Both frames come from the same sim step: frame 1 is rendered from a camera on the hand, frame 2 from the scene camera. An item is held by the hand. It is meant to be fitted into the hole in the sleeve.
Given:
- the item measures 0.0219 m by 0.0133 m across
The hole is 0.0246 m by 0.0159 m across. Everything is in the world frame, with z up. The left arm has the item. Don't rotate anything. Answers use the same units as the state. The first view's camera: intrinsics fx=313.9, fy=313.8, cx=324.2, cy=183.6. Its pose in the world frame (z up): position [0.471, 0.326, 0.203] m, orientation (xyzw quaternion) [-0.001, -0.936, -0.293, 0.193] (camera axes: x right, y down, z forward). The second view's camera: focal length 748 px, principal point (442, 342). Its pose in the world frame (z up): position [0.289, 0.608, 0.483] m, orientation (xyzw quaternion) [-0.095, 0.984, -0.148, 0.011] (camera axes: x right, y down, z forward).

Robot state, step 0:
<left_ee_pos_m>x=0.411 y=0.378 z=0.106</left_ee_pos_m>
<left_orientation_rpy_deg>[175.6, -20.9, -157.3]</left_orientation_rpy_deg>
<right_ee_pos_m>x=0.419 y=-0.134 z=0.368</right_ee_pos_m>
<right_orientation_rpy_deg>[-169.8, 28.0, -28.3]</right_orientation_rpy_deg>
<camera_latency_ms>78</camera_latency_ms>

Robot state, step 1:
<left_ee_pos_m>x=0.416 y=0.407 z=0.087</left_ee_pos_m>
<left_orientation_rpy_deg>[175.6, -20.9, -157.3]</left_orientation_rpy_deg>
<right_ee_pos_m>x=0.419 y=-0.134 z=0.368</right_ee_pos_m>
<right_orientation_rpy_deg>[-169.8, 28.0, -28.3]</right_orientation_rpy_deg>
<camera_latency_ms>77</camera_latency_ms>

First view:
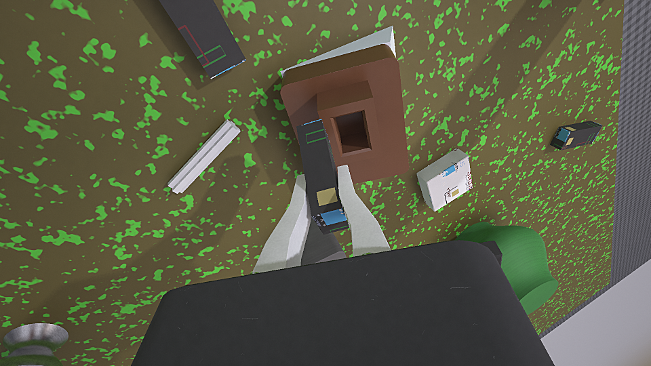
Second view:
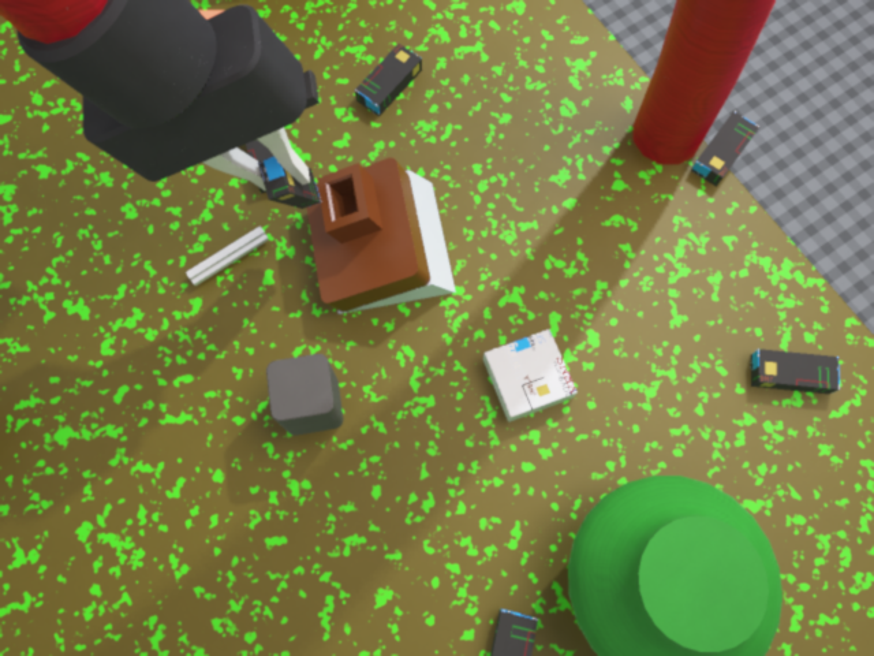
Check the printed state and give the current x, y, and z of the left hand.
x=0.416 y=0.407 z=0.087

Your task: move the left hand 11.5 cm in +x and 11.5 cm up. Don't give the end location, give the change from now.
x=0.115 y=0.000 z=0.115
